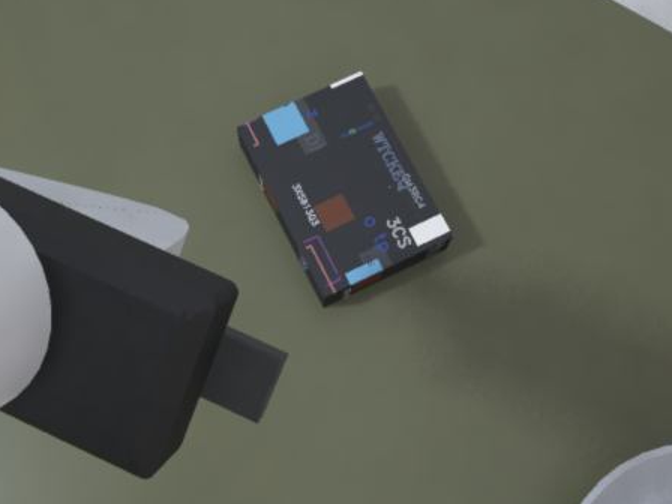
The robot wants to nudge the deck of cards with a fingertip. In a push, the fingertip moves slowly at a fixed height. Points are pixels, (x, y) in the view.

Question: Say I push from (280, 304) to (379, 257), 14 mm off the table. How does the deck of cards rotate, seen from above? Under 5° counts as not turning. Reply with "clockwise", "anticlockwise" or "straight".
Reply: anticlockwise

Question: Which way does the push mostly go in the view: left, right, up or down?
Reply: right
